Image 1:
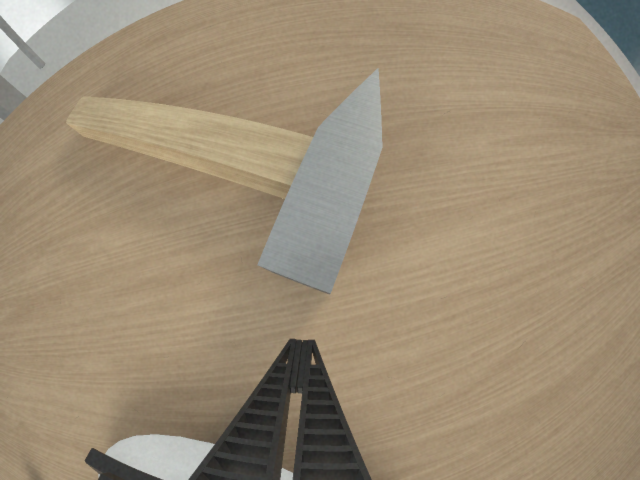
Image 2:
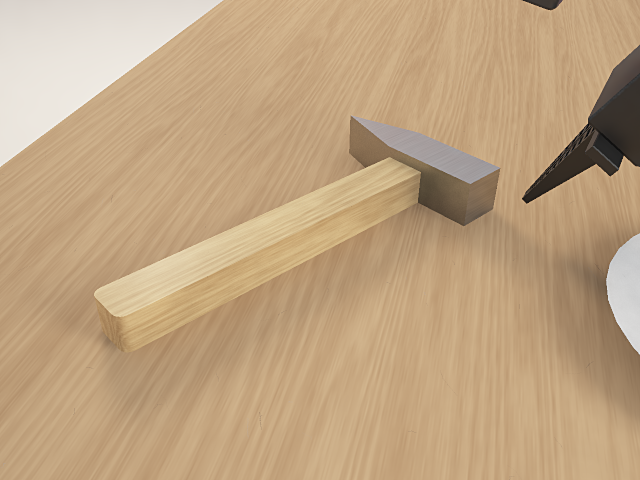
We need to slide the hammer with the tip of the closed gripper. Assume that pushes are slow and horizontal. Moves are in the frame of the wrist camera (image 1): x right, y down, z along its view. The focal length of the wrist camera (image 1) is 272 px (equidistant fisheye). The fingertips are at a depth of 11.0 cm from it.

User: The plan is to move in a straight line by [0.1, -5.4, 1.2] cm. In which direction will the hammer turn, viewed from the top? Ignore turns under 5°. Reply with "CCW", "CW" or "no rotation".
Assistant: no rotation

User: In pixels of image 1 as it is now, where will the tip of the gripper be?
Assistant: [306, 216]

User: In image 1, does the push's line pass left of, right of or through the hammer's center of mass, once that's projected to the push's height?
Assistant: Through it
